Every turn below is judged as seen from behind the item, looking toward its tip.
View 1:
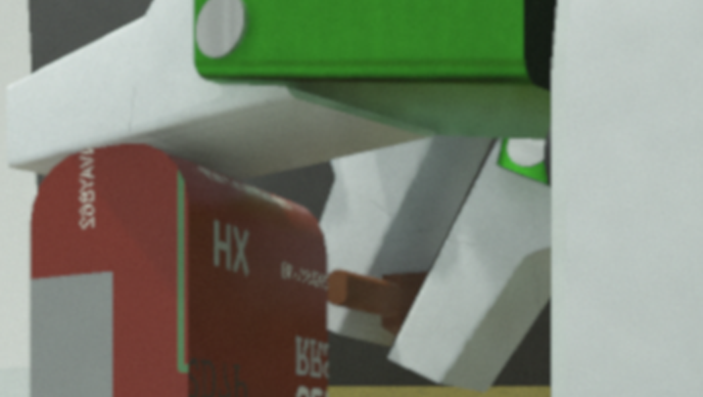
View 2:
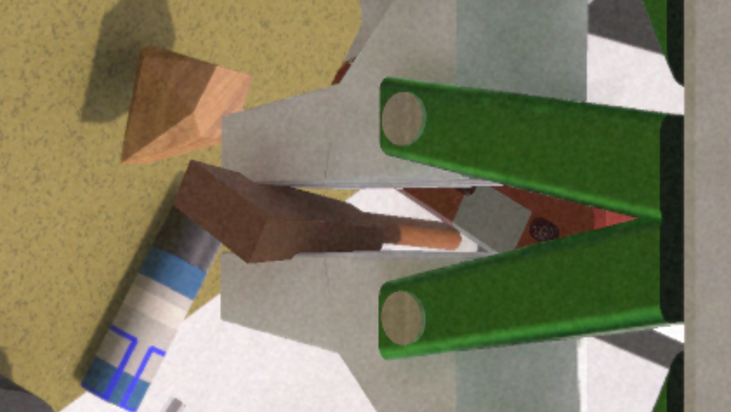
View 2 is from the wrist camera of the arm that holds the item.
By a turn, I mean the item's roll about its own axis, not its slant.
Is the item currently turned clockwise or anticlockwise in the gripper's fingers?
clockwise
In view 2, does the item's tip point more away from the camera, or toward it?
away
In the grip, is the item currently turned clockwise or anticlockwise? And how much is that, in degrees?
clockwise, 27°
